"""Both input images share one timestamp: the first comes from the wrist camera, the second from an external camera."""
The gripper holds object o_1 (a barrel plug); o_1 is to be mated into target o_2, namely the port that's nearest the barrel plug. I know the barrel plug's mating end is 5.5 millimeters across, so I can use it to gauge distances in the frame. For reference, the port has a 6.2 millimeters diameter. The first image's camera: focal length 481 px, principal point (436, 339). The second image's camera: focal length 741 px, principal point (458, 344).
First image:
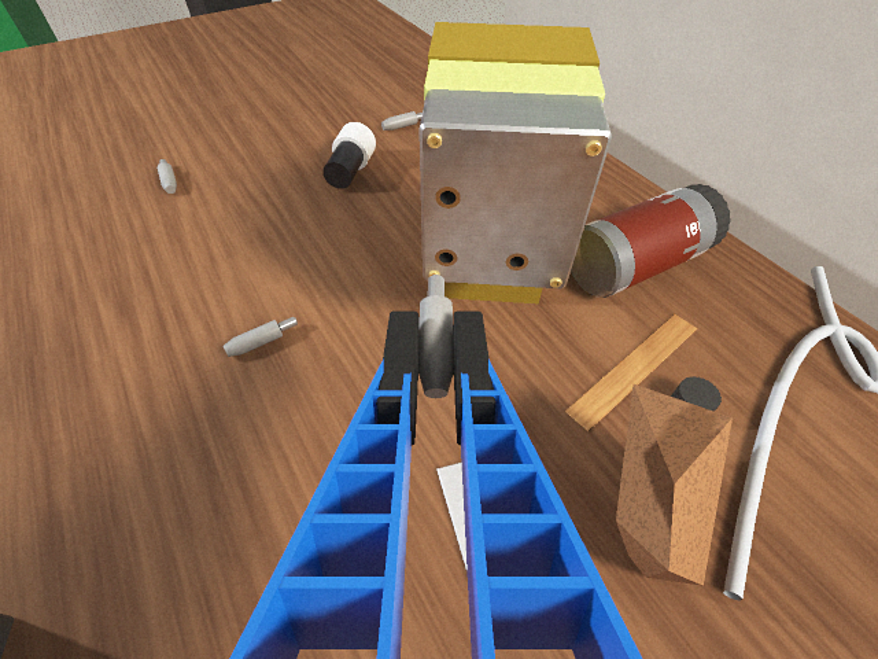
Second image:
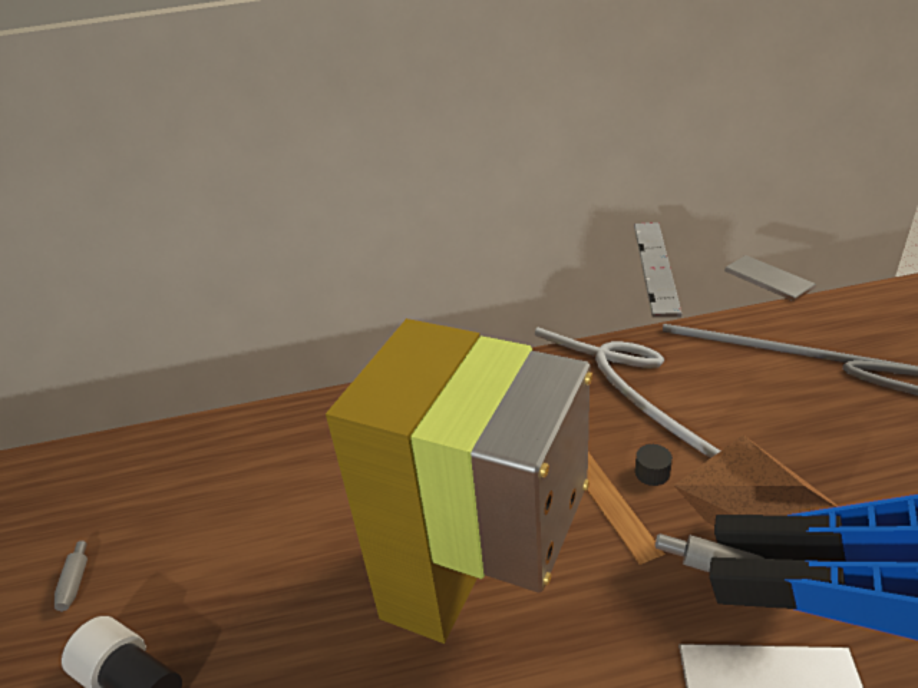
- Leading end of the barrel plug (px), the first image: (436, 278)
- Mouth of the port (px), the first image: (447, 197)
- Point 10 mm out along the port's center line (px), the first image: (446, 213)
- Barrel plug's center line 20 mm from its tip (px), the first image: (436, 328)
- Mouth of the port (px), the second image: (548, 502)
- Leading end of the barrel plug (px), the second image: (655, 540)
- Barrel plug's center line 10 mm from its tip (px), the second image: (683, 548)
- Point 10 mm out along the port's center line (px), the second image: (573, 509)
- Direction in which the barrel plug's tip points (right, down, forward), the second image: [-0.94, -0.24, 0.25]
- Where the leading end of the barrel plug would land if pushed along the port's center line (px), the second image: (547, 509)
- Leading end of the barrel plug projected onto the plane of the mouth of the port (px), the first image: (444, 203)
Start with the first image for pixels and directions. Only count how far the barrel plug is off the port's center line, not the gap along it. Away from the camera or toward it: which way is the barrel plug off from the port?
away
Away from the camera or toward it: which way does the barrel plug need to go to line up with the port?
toward
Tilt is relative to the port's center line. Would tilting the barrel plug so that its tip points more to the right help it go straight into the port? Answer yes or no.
yes
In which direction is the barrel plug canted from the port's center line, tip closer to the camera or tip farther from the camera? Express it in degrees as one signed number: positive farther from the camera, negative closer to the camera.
-7
